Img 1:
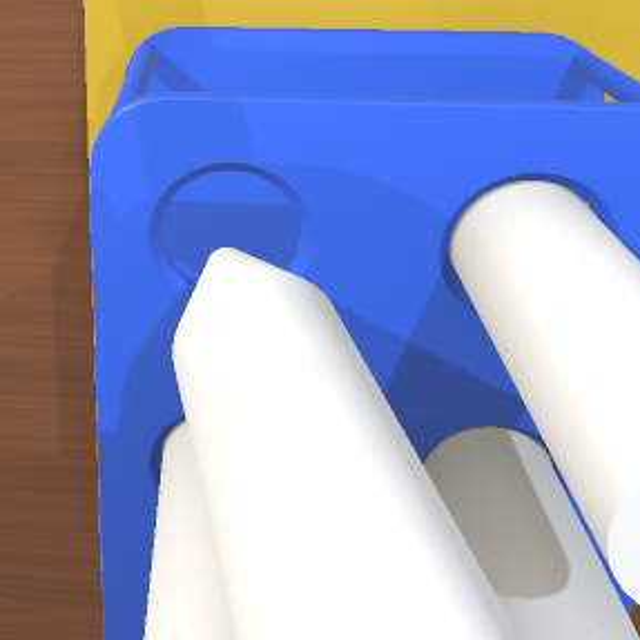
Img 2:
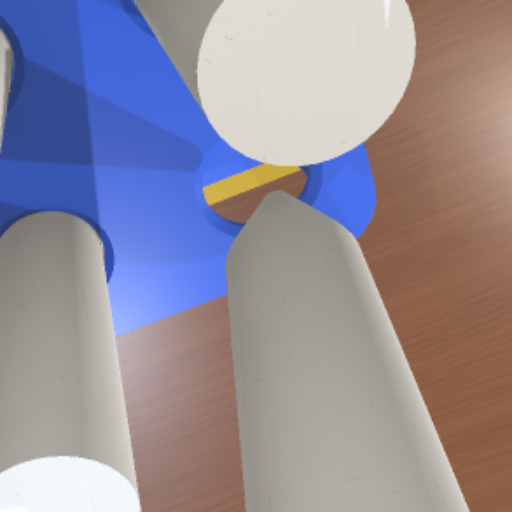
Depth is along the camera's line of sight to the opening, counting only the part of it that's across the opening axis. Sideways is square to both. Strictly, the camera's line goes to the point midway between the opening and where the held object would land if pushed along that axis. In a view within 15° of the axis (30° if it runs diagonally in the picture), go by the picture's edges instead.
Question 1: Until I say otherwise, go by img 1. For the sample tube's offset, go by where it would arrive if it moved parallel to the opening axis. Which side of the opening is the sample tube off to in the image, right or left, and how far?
Left, 1 mm
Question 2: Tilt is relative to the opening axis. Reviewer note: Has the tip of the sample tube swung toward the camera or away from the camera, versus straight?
The tip has swung 3° toward the camera.
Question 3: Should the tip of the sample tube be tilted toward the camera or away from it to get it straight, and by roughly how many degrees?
Away from the camera, 3°
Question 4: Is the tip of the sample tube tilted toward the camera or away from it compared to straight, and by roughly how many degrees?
Toward the camera, 3°
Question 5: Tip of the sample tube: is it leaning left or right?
Left.
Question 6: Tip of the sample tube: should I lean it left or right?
Right.
